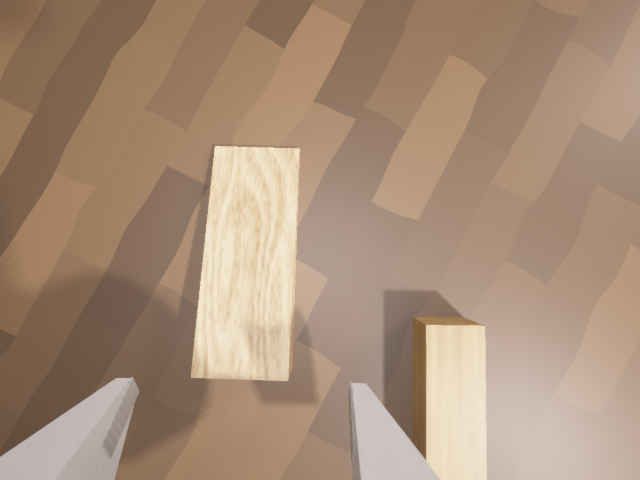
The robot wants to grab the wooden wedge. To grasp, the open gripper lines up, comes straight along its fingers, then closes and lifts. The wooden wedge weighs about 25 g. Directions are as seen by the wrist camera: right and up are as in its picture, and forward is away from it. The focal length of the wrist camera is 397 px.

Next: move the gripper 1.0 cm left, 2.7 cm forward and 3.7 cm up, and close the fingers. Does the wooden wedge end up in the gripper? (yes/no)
yes
